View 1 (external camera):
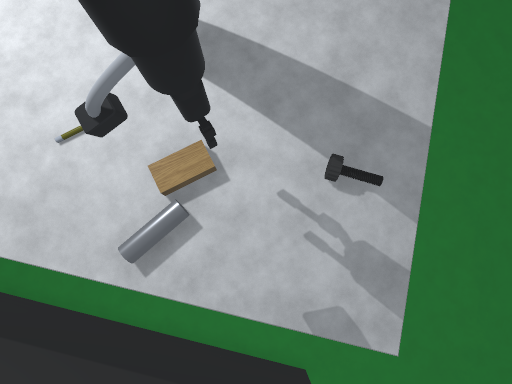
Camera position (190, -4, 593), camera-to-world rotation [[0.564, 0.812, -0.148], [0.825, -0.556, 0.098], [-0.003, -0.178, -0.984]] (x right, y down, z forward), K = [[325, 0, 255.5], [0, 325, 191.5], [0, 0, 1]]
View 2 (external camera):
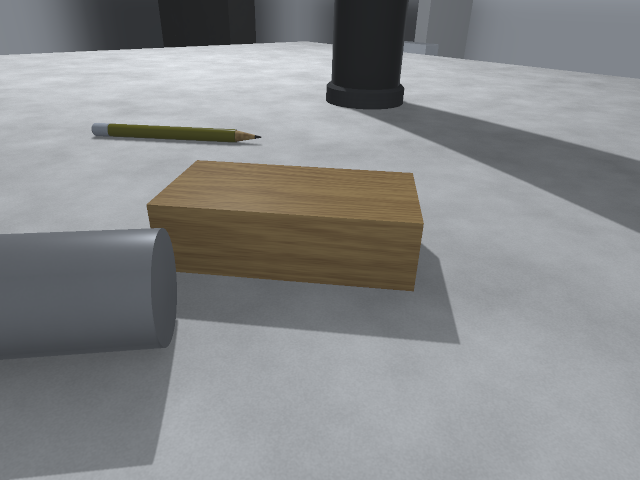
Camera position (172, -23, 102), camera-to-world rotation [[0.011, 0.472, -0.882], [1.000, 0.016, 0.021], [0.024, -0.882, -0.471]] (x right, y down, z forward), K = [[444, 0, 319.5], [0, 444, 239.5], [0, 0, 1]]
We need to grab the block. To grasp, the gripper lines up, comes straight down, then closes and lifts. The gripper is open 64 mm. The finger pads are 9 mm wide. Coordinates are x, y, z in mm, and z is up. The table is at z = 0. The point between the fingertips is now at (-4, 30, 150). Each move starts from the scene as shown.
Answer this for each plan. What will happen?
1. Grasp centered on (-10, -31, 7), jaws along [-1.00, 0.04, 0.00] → It's held firmly, and lifts cleanly.
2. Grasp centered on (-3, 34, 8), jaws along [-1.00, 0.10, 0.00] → The fingers miss it, and close on air.
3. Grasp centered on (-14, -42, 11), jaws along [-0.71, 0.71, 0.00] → A finger hits the block on the way in.
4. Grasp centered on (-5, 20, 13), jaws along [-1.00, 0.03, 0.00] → It's held firmly, and lifts cleanly.
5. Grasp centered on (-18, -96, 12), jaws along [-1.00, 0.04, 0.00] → The fingers miss it, and close on air.
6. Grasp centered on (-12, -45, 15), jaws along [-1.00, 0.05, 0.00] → It's held firmly, and lifts cleanly.
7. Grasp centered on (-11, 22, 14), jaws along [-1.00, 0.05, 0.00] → A finger hits the block on the way in.
